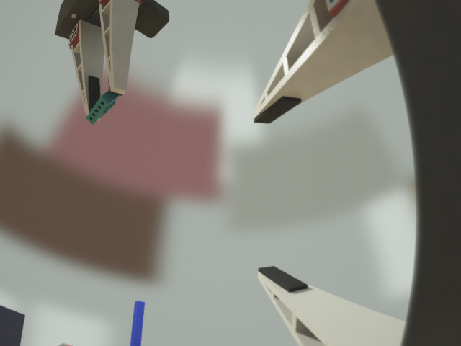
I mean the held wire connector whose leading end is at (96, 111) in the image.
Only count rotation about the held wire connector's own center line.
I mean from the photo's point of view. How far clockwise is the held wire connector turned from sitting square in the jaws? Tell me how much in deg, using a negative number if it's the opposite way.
-3.1

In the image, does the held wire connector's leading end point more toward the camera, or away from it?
toward
